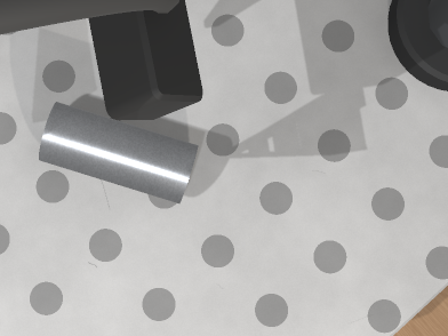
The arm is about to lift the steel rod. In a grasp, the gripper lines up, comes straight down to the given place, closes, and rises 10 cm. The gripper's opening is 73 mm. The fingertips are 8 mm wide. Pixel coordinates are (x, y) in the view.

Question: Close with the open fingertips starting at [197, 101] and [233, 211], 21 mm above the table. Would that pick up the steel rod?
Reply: No
